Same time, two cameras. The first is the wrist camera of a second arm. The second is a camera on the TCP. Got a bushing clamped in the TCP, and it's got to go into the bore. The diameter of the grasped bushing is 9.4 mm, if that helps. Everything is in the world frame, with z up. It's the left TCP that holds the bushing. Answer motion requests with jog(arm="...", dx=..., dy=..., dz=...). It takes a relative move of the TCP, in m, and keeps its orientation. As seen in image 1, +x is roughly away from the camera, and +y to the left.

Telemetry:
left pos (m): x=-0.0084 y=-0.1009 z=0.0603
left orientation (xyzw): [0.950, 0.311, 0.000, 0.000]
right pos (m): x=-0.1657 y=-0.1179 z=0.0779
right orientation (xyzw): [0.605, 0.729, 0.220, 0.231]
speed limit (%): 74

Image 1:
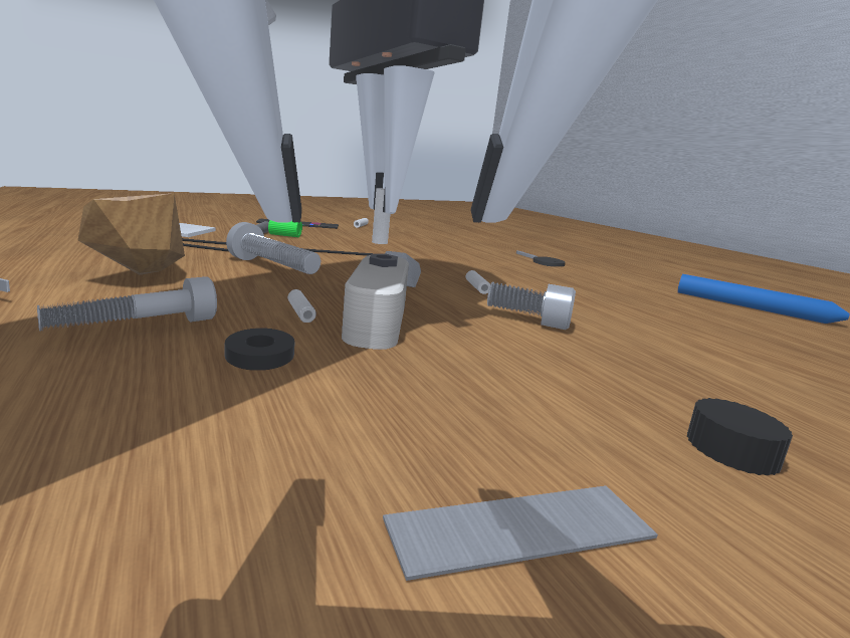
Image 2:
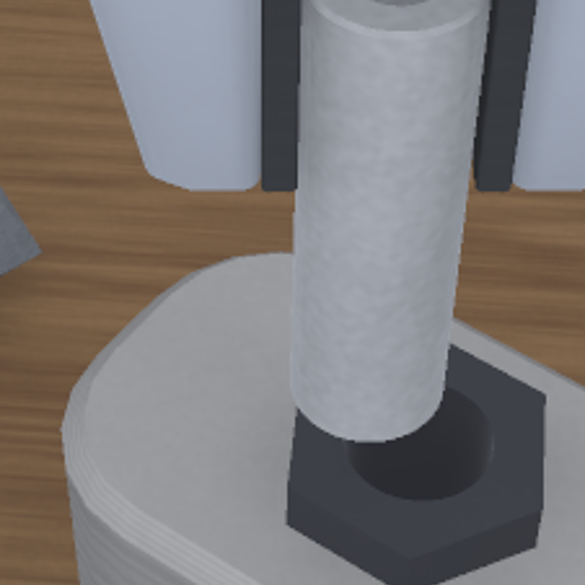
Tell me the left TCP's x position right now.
-0.0084 m

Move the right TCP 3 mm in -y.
jog(arm="right", dx=0.0000, dy=-0.0030, dz=0.0000)
